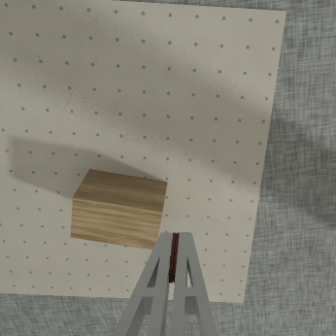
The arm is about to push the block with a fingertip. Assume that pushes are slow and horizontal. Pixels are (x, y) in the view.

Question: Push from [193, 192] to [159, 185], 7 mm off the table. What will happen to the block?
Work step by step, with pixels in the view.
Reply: In the view, it goes mostly left.
The center of mass is at [121, 208]. Projected to the push's height, it's at [125, 197].
The push's line passes above the center of mass.
Pushing left, above the center of mass, turns it counterclockwise.
Answer: It slides, and turns counterclockwise by about 15° (seen from above).
